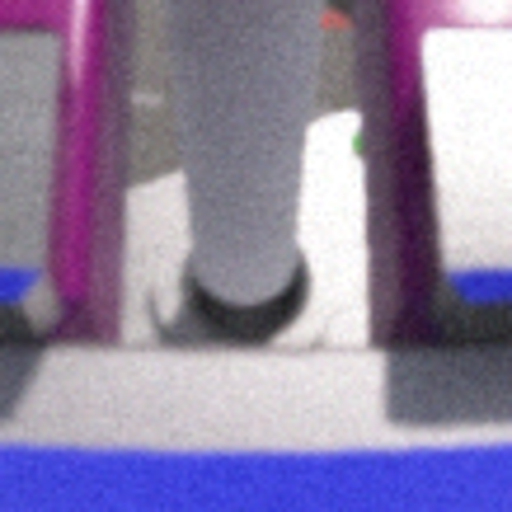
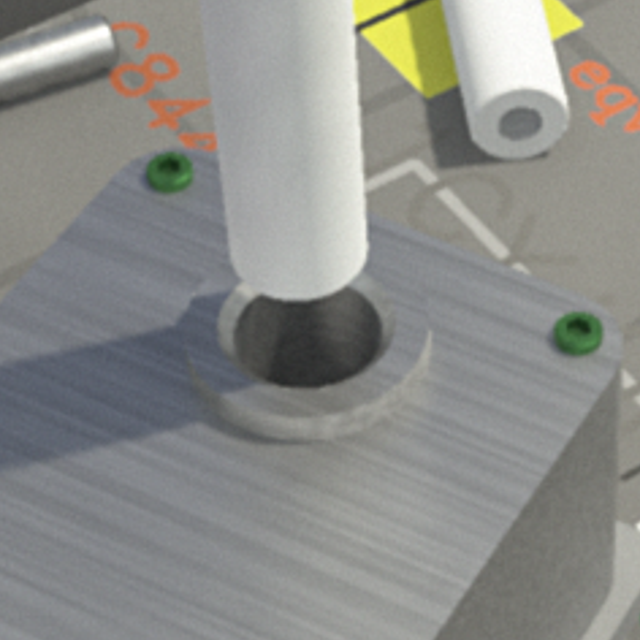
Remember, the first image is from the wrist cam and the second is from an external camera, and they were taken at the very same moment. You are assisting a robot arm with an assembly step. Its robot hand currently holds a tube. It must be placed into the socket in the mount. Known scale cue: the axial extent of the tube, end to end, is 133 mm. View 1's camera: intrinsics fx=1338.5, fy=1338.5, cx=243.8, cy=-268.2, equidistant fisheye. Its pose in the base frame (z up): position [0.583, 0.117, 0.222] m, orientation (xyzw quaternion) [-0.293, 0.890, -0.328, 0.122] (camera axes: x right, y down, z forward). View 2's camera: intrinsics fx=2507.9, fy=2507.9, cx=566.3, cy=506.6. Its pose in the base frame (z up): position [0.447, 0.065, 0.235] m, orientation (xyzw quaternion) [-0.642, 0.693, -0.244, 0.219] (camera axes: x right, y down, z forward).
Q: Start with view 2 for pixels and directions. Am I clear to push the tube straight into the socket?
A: Yes. It's lined up and straight, so guide it straight in.
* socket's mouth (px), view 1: (246, 280)
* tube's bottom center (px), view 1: (244, 255)
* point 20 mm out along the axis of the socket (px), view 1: (242, 231)
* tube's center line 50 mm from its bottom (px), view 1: (244, 88)
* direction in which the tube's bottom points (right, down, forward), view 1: [0.00, 0.65, 0.76]
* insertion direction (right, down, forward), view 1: [0.02, 0.66, 0.75]
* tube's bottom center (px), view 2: (298, 249)
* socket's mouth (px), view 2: (306, 323)
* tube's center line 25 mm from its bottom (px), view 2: (281, 58)
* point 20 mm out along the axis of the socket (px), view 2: (291, 180)
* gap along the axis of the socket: 10.7 mm
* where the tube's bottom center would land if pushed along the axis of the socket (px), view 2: (306, 323)
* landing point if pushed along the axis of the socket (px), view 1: (246, 280)

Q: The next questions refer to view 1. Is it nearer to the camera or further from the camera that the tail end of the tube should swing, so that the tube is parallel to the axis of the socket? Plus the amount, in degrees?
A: 0 deg
